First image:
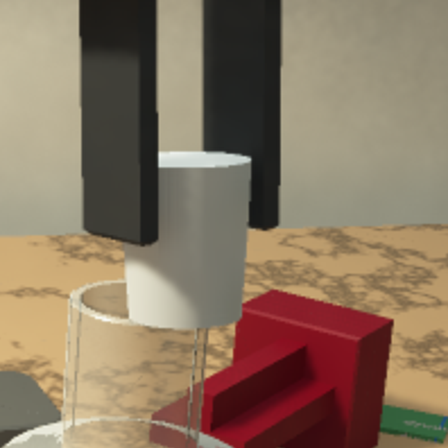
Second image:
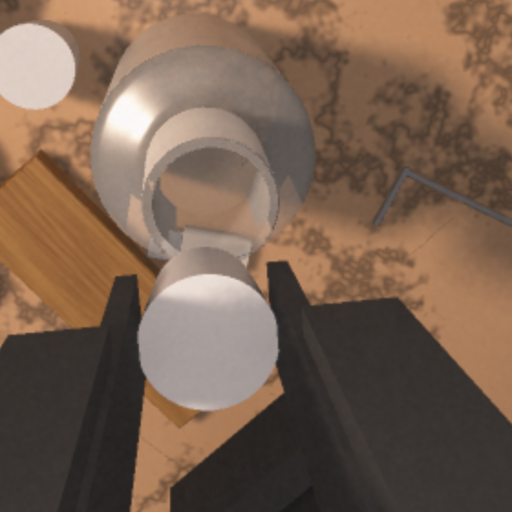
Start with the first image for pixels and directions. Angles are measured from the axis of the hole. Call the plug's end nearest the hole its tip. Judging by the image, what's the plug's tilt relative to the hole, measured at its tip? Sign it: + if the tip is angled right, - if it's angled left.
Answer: 5°
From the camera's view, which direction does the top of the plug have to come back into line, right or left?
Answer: Right
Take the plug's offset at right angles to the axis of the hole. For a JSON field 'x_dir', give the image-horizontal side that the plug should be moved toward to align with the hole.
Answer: left
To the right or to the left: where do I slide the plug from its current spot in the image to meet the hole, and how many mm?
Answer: To the left, 9.6 mm
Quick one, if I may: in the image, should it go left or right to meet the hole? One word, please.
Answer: left
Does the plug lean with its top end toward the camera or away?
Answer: away
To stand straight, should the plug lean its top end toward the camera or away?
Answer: toward
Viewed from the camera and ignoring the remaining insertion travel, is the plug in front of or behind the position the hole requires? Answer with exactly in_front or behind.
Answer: in_front
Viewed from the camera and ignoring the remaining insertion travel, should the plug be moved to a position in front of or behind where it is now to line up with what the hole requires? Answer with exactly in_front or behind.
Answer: behind
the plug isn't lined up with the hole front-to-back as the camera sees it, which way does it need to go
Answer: back, away from the camera
